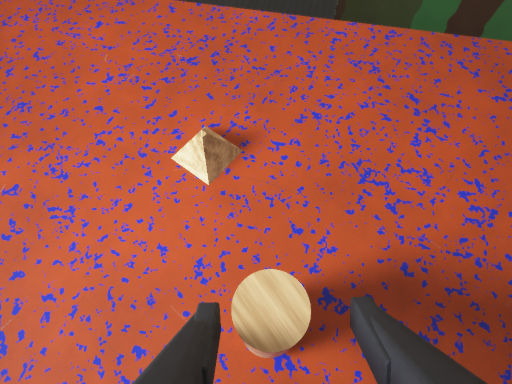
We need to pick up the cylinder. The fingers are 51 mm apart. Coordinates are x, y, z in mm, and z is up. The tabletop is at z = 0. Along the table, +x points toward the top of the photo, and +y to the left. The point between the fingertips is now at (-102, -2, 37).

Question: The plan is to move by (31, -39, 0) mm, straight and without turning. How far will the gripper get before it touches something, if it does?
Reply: About 7 mm
